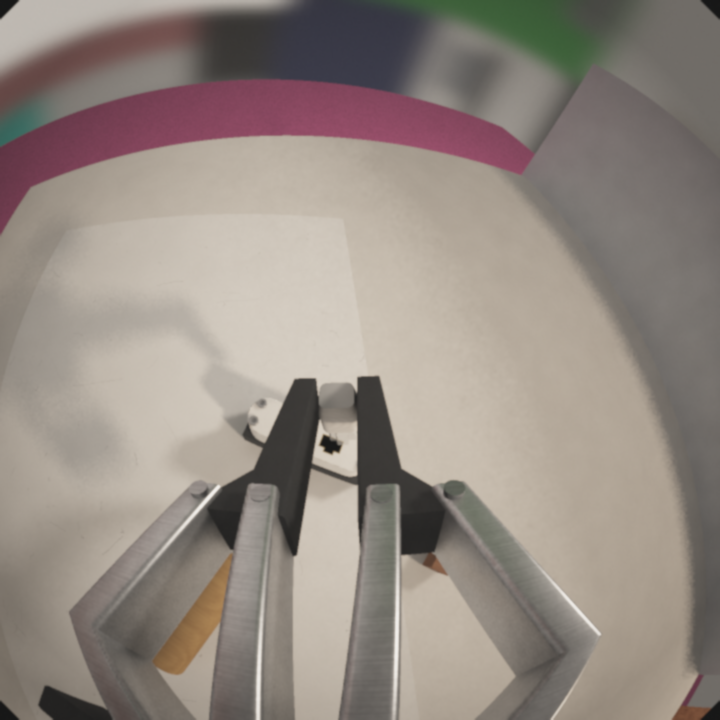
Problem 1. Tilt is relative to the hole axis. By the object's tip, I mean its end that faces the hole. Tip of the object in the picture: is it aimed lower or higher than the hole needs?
lower
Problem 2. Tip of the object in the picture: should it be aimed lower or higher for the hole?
higher
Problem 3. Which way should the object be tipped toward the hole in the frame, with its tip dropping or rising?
rising
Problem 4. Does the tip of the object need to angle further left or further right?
Further left
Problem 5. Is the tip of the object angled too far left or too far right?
Too far right
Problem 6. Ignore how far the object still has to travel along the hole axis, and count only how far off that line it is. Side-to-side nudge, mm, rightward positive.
-1 mm
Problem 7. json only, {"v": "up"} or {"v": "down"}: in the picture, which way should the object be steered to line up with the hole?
{"v": "up"}
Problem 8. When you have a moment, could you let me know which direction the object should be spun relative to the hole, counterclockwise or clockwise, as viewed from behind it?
Clockwise
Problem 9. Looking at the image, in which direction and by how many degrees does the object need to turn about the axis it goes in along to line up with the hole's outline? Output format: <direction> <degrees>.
clockwise 19
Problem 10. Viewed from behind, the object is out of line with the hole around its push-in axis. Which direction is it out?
Counterclockwise
